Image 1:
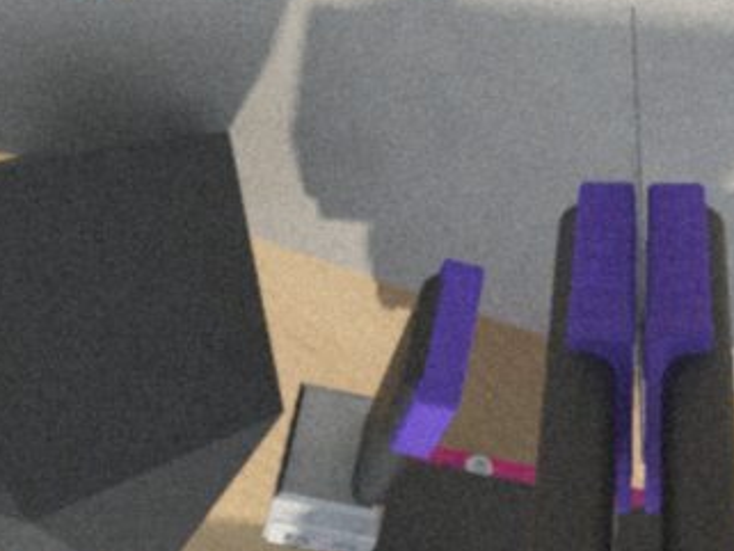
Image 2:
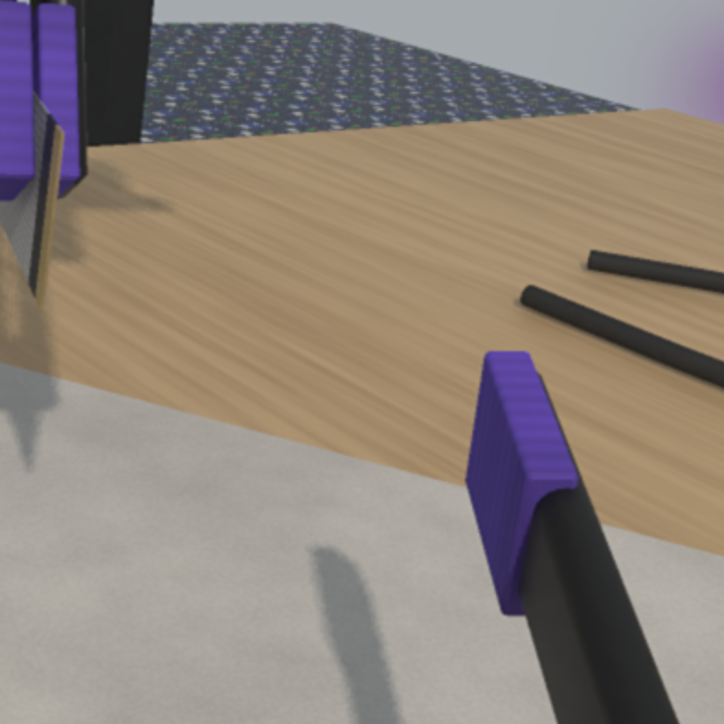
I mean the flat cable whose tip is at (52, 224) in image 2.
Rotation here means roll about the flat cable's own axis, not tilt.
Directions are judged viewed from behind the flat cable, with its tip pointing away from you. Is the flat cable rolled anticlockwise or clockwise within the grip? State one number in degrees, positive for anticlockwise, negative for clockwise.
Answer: 3
